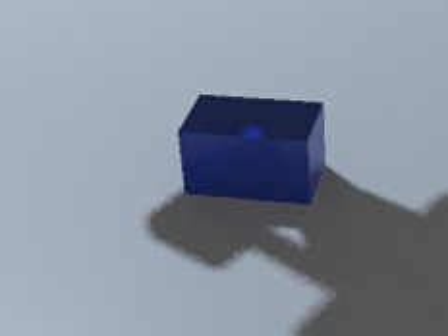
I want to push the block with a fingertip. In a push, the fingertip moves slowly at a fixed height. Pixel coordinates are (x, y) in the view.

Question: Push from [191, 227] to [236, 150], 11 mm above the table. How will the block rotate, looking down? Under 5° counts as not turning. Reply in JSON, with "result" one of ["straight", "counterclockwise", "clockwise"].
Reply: {"result": "clockwise"}
